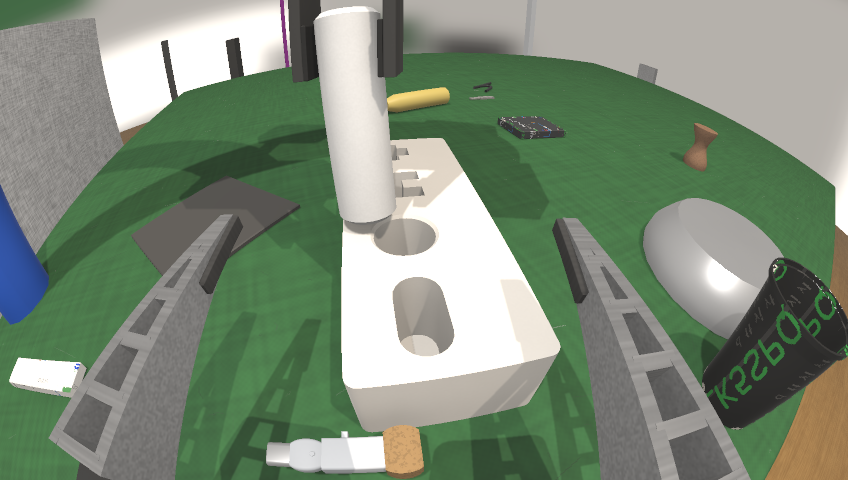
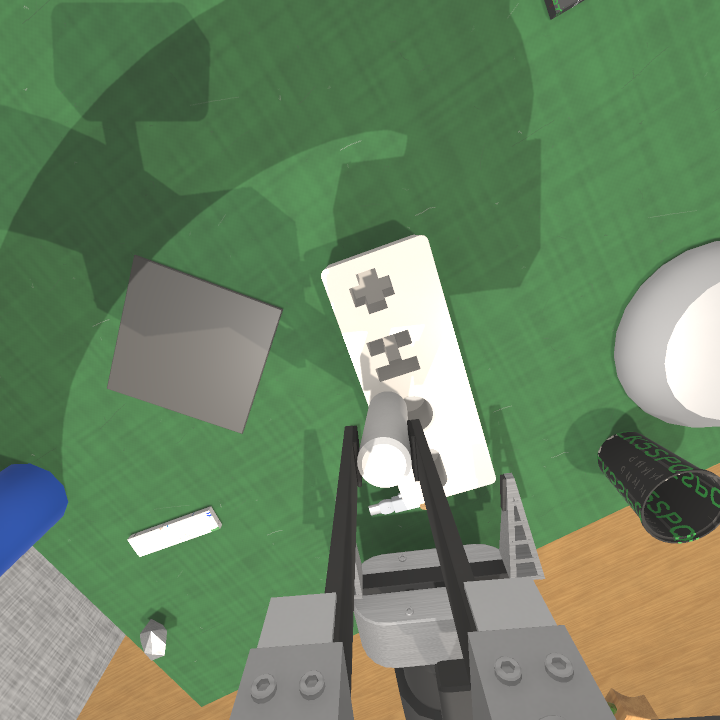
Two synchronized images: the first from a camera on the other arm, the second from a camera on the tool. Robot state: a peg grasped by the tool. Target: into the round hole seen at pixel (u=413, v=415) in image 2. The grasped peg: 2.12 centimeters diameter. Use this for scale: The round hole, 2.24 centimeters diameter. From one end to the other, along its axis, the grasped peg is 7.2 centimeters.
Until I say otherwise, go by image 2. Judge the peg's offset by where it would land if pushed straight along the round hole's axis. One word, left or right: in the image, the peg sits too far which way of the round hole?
left
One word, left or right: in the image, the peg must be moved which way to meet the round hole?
right
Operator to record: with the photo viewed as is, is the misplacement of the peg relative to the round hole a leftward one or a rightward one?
Leftward
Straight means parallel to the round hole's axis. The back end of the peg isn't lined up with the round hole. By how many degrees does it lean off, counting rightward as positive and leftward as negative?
-3.2°
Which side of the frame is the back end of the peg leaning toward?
Left
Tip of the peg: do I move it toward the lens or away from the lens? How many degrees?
Toward the lens, 7.3°
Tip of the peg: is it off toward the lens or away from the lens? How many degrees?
Away from the lens, 7.3°
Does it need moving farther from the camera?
Yes.
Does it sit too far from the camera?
No.
